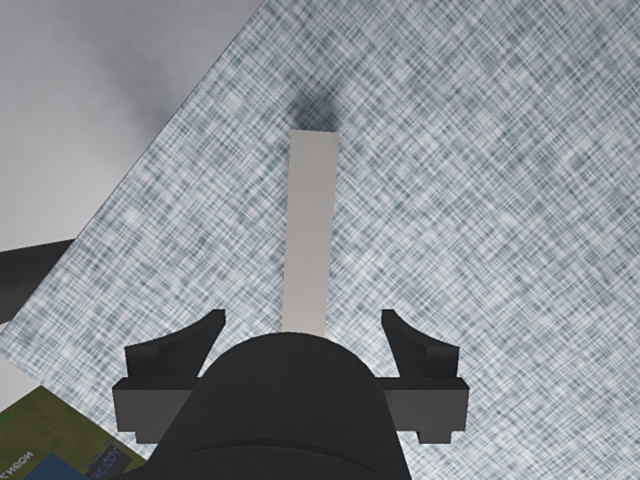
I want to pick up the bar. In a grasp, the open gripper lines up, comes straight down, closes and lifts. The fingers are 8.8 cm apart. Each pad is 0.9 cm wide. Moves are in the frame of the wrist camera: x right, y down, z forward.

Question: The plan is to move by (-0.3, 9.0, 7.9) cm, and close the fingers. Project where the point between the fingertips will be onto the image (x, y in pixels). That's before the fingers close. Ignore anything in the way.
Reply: (305, 394)

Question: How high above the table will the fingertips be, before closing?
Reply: 1.0 cm

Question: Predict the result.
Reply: It's held firmly, and lifts cleanly.
